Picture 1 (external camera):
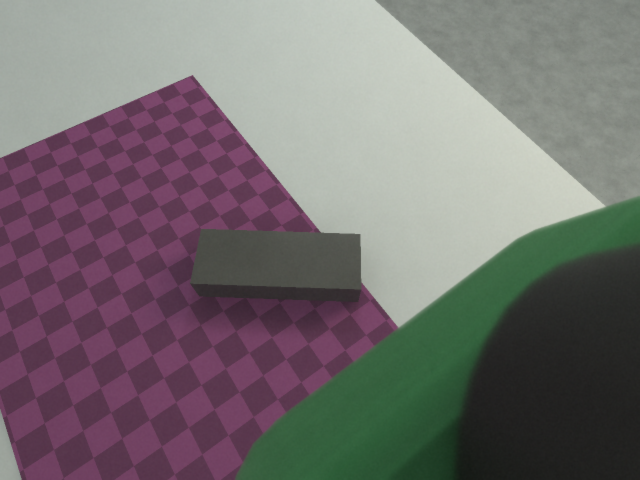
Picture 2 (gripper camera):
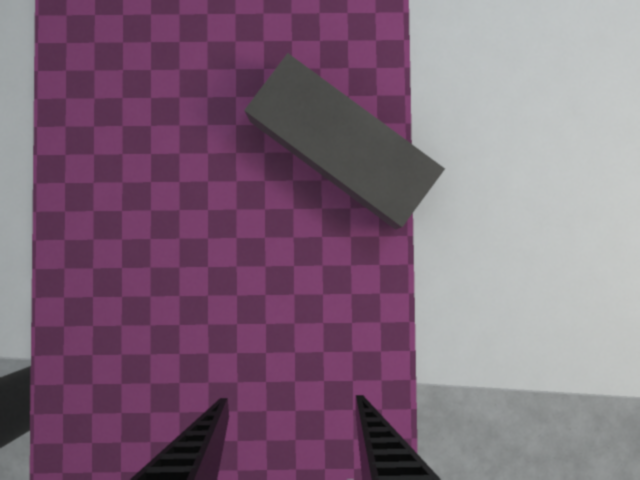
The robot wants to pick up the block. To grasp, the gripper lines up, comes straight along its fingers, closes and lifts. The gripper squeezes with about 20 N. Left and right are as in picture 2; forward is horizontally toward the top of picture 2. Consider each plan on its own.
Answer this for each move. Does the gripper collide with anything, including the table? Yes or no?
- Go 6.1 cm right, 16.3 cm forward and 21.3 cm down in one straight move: Yes
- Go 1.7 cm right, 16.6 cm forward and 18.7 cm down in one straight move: Yes
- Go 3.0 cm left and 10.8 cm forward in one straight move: No
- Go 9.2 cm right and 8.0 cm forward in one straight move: No
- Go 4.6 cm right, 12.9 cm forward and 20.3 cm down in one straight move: Yes
